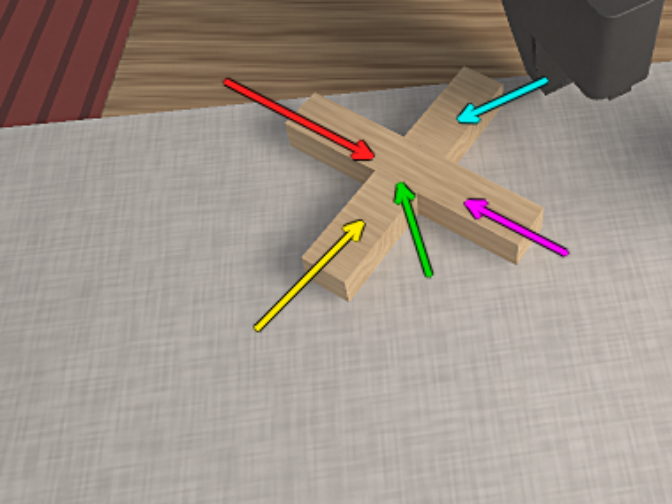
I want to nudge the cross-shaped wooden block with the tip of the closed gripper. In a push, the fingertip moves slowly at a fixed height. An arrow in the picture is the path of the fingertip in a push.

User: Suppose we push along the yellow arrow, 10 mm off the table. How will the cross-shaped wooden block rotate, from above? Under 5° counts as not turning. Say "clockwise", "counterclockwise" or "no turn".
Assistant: no turn
